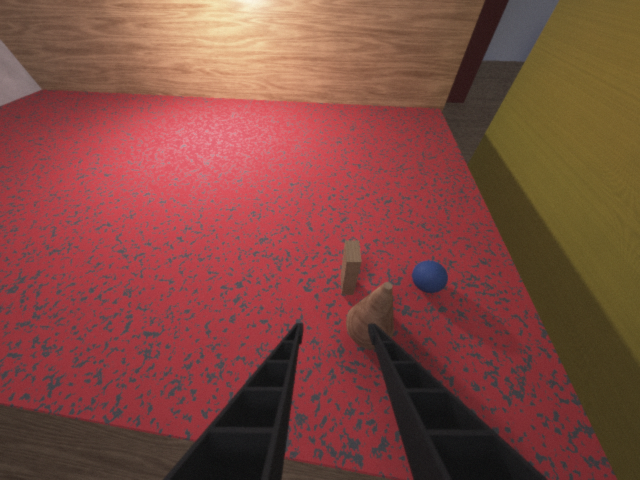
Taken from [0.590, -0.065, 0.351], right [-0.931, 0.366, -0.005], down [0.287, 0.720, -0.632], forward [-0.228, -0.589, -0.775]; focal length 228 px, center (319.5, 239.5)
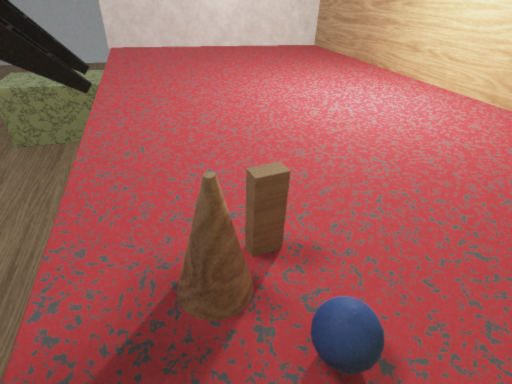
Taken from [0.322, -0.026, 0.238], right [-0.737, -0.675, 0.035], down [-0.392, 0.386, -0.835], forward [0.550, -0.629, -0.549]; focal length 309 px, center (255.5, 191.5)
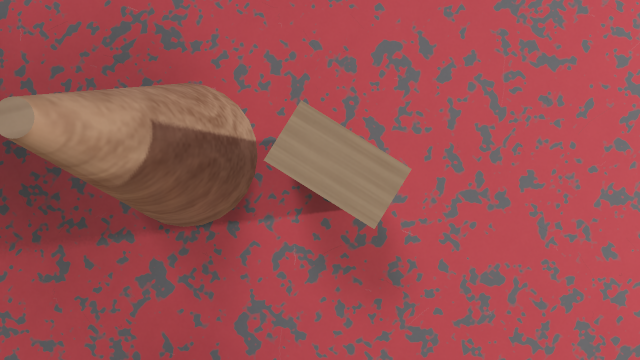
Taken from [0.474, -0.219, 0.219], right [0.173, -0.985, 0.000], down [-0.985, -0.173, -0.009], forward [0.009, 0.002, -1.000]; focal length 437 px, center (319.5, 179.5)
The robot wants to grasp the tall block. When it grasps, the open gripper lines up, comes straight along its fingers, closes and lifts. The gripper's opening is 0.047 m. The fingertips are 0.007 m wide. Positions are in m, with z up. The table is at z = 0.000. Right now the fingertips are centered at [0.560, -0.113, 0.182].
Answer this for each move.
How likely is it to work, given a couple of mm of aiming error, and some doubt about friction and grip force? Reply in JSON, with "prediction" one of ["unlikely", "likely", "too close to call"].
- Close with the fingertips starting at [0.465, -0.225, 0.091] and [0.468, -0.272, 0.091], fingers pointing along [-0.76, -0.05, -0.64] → {"prediction": "unlikely"}
